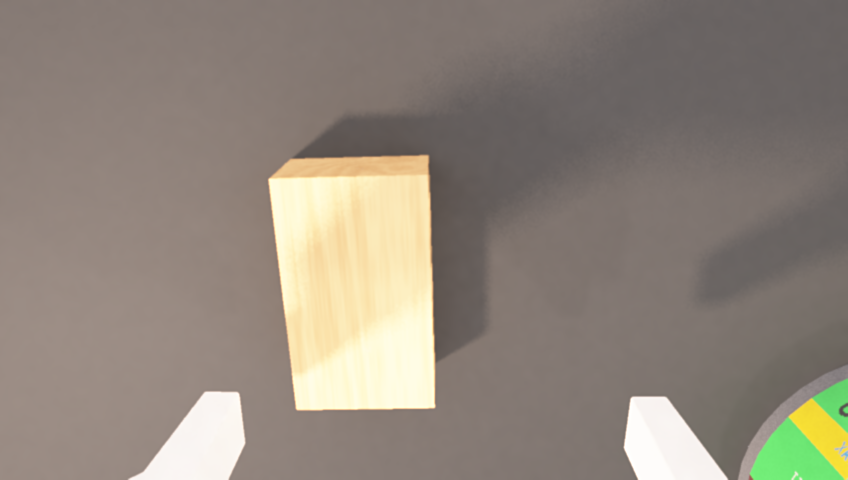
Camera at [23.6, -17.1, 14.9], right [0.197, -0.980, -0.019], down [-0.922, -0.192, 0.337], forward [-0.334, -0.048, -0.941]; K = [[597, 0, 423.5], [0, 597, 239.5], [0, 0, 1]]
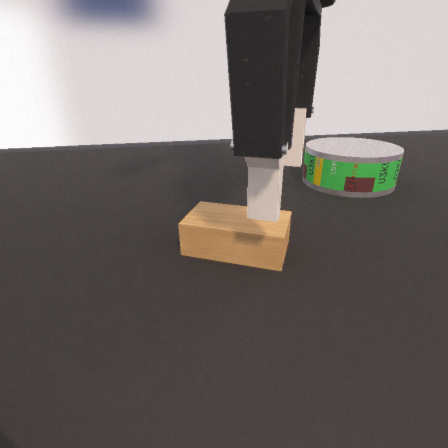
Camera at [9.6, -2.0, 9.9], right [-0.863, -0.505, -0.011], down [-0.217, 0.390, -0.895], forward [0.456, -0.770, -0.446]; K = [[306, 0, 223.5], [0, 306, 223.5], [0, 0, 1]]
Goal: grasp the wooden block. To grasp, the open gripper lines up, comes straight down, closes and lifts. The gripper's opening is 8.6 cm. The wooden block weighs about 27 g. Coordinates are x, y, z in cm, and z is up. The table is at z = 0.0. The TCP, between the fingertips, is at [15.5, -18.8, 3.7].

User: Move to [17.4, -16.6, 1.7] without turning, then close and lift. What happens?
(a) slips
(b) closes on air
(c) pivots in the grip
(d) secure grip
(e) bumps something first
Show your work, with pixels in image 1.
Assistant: Open fingertips: [185, 289] and [539, 292]
Their height above the table: 1.7 cm
Way in: clear.
The fingers overlap it by 0.4 cm from their tips.
Width at the pads: 3.4 cm
Once gripped, the pads press on it head-on.
Weight: about 27 g
Center of mass: [362, 283], 0.1 cm horizontally from the middle of where it's gripped
The pads can hold that.
Answer: d
